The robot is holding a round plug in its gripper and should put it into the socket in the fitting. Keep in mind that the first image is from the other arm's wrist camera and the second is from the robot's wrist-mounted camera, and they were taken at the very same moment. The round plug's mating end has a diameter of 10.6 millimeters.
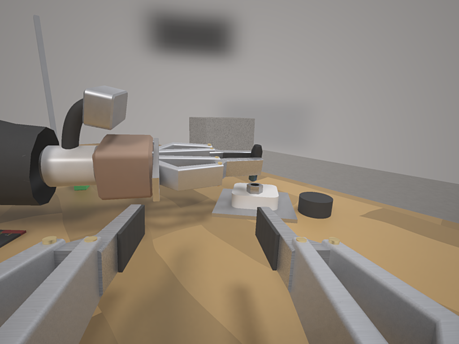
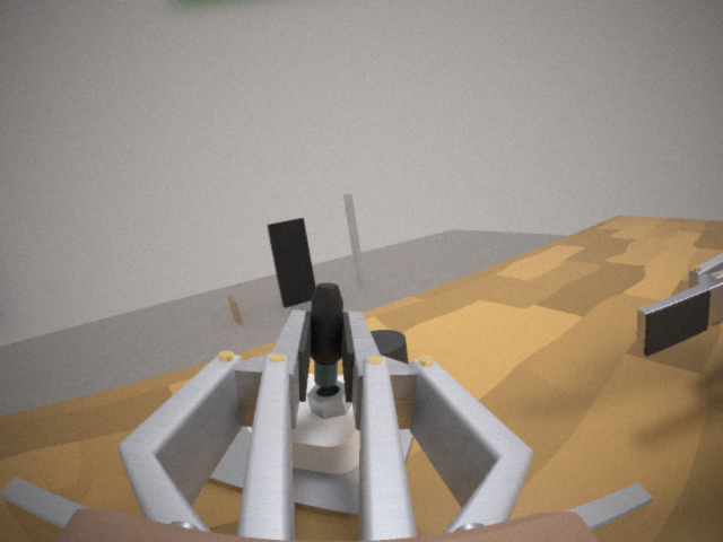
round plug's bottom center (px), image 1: (252, 180)
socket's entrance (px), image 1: (254, 184)
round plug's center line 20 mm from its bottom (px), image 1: (254, 165)
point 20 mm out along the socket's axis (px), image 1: (255, 169)
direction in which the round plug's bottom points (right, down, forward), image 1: [-0.10, 0.90, 0.42]
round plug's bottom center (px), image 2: (325, 383)
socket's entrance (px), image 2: (328, 390)
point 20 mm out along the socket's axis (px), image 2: (319, 353)
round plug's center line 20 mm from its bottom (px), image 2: (326, 344)
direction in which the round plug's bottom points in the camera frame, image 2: [-0.05, 0.98, 0.16]
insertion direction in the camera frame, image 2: [0.14, 0.97, 0.20]
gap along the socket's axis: 6 mm
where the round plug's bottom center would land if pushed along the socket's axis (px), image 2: (328, 394)
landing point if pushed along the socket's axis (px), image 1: (252, 184)
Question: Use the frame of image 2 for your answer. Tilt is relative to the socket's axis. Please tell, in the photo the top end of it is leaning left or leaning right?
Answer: right
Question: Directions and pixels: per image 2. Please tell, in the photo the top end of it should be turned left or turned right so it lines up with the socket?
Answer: left
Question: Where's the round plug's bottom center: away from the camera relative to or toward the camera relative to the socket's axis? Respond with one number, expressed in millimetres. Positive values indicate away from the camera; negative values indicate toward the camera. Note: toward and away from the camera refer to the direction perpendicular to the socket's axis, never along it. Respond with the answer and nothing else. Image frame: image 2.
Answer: -4
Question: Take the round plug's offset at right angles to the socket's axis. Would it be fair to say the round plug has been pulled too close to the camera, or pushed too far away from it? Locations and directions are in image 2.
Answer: pulled
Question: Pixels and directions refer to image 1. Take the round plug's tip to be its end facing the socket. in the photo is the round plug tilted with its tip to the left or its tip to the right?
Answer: left
